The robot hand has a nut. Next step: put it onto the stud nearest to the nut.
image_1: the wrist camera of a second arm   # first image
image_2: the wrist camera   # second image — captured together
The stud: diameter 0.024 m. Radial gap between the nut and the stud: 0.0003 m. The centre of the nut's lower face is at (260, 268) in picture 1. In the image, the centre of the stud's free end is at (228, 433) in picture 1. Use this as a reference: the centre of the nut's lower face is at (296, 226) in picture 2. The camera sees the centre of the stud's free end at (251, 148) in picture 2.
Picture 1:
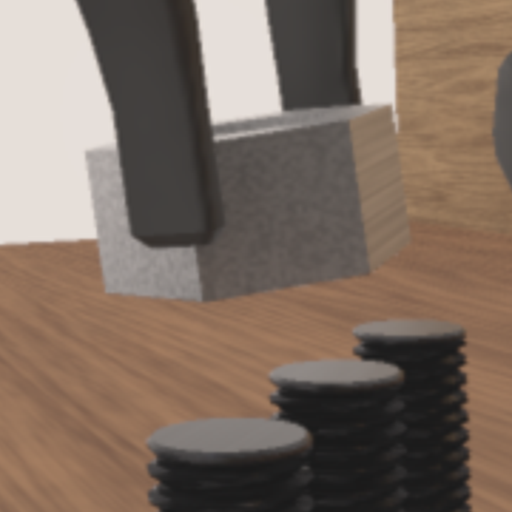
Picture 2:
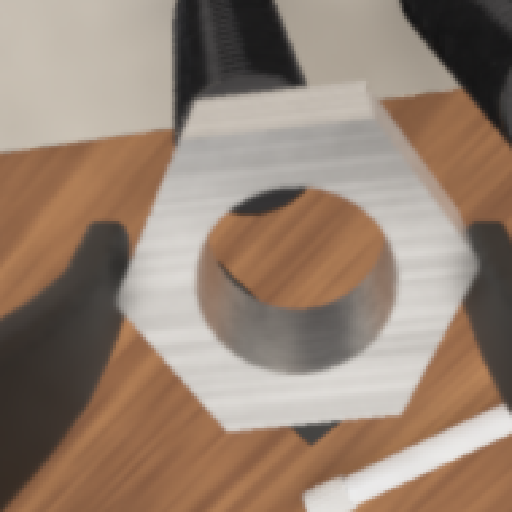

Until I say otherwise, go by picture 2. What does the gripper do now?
Swing the nut's tail end 4.9 degrees right and 5.3 degrees away from the camera, pivoting on its leading end. Move the nut 4.0 mm left and 4.3 mm towards the camera. Then push it straight on.
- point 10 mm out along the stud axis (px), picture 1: (226, 362)
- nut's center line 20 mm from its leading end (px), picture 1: (240, 129)
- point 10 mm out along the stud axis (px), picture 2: (255, 171)
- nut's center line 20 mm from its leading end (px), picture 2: (296, 282)
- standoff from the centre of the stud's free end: 22.7 mm
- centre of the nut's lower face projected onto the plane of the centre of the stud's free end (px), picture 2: (281, 168)
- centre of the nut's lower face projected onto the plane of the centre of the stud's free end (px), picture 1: (265, 429)
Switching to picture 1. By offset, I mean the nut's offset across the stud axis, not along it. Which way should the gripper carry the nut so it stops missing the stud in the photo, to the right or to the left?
It should carry it to the left.
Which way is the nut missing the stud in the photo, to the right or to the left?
It's missing it to the right.
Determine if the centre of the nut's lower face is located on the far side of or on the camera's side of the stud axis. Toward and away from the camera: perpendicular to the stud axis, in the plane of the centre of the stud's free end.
far side
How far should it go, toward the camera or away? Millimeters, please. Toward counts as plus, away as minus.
+2.6 mm
